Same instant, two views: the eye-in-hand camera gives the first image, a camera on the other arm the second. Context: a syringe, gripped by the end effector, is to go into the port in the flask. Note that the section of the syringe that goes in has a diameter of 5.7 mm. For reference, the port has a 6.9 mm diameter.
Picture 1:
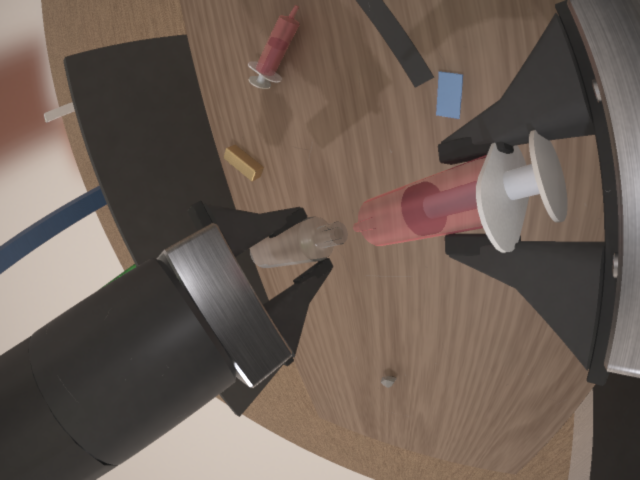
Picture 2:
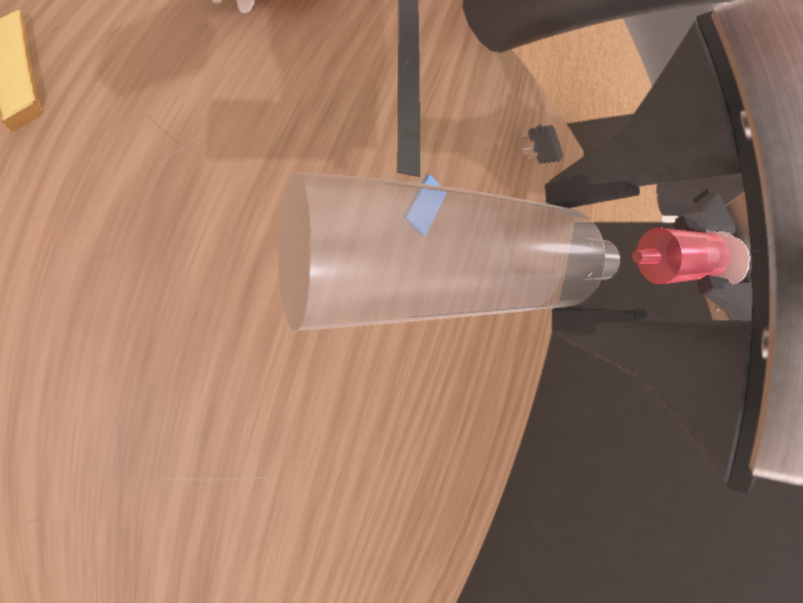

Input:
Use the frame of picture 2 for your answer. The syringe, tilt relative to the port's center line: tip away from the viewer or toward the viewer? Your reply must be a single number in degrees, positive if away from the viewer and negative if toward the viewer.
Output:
6
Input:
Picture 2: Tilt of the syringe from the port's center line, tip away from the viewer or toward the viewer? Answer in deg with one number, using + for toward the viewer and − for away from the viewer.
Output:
-6
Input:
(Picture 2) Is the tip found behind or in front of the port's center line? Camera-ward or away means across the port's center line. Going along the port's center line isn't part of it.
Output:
in front
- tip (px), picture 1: (356, 227)
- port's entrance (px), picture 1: (338, 233)
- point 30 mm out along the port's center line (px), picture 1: (376, 223)
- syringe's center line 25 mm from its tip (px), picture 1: (389, 218)
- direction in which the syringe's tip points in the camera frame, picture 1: [-0.47, 0.12, 0.88]
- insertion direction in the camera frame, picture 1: [-0.57, 0.13, 0.81]
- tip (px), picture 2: (637, 256)
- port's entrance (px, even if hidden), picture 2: (603, 259)
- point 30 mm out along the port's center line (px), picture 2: (640, 262)
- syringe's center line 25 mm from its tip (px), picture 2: (666, 255)
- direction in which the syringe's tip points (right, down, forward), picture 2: [-0.92, 0.09, -0.37]
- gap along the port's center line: 19.7 mm
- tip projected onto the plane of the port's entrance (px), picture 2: (612, 254)
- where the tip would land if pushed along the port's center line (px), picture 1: (333, 233)
